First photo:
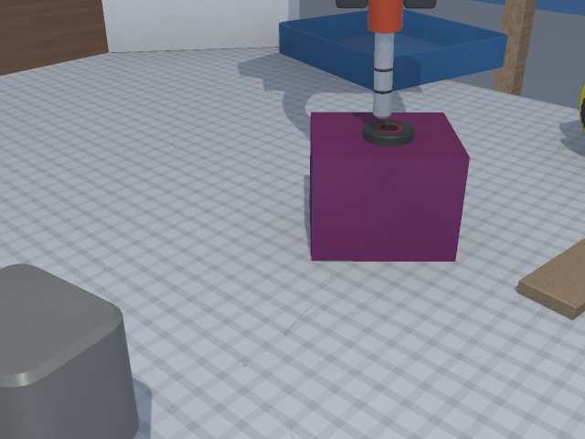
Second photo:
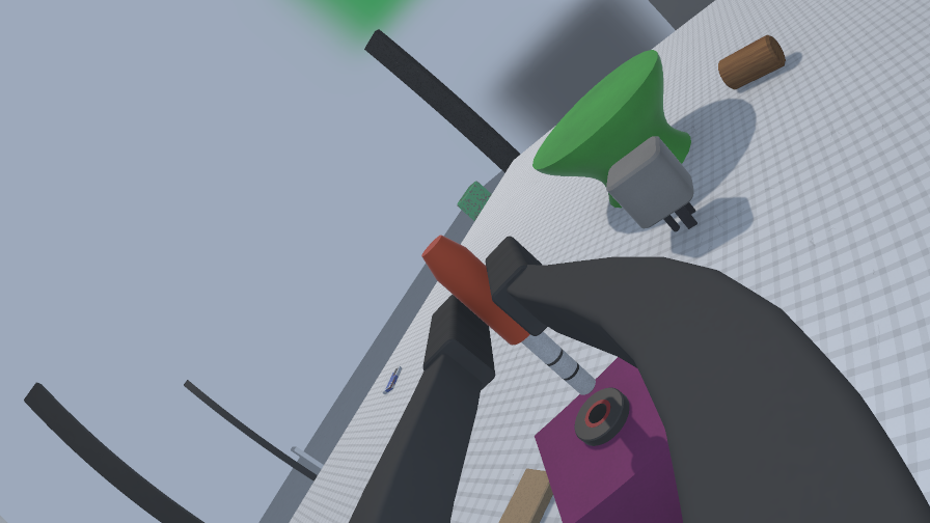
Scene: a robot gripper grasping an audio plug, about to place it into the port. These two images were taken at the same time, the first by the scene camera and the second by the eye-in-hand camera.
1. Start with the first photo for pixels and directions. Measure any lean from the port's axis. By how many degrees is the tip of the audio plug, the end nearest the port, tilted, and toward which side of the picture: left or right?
2° to the right

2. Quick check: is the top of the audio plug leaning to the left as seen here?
Yes.

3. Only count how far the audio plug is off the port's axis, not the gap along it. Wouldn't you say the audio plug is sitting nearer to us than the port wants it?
Yes

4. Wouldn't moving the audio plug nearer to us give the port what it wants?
No
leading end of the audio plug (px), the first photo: (382, 116)
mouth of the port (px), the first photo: (388, 127)
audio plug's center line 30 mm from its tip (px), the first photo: (384, 29)
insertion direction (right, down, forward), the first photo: [0.00, 0.88, 0.48]
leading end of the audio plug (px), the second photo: (589, 387)
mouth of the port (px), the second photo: (597, 413)
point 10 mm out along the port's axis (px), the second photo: (576, 396)
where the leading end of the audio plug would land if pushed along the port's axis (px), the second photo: (601, 397)
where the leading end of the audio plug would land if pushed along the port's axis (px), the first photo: (380, 132)

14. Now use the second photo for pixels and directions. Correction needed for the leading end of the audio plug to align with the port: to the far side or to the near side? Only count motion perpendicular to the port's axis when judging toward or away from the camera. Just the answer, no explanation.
near side
